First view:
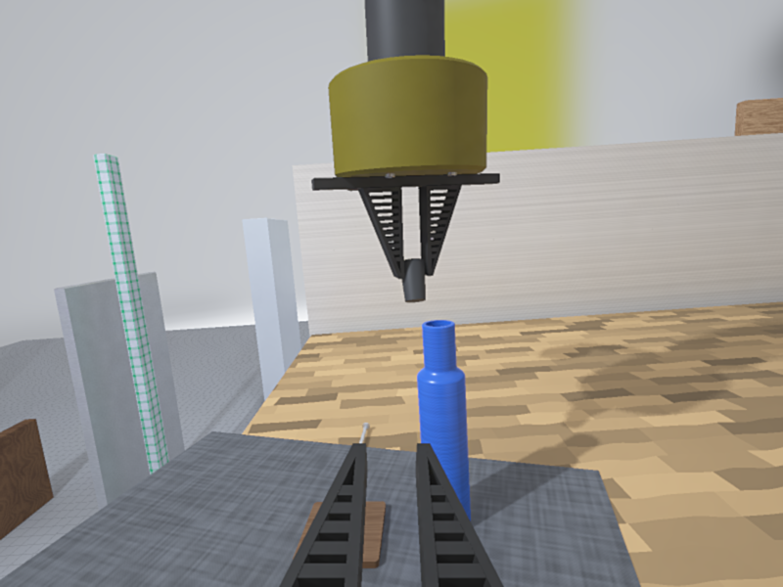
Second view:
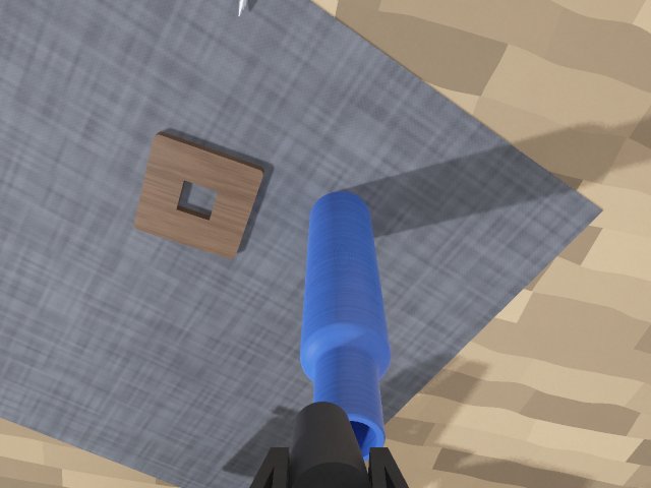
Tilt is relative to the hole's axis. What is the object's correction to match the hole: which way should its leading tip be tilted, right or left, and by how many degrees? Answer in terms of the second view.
Right, 5 degrees

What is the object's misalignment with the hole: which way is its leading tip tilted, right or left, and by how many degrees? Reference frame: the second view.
Left, 5 degrees

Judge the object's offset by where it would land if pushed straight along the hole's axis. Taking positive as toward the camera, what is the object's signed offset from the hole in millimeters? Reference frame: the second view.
+16.9 mm

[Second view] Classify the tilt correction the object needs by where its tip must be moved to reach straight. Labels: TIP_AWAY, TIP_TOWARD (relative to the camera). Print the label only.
TIP_TOWARD

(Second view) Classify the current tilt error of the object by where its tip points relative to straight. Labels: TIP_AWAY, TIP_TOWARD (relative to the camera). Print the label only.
TIP_AWAY

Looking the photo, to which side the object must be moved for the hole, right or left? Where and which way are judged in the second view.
Right
